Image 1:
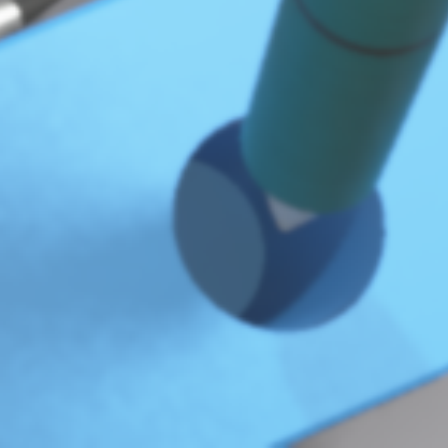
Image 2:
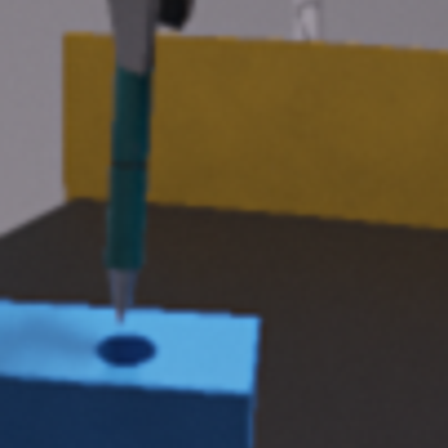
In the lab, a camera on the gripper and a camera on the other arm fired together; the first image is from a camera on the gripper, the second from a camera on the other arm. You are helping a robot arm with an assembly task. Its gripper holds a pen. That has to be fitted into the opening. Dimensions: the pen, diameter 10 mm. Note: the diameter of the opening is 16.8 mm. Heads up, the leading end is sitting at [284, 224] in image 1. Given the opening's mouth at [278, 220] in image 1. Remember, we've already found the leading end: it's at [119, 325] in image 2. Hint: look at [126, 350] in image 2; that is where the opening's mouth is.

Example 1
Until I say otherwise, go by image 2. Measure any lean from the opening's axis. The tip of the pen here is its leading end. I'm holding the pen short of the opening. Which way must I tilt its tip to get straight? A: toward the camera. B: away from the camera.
B

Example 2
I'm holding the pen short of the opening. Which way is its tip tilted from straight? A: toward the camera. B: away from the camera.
A

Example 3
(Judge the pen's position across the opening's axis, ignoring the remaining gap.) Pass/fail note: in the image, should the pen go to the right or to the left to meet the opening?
To the right

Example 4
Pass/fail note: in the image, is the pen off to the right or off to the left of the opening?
Off to the left

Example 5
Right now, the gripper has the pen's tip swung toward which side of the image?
Left
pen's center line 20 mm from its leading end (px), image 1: [322, 119]
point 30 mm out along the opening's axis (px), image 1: [383, 192]
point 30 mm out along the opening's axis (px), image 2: [123, 248]
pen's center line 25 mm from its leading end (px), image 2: [125, 230]
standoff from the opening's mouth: 7 mm
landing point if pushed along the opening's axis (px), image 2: [120, 349]
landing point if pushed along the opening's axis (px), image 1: [262, 229]
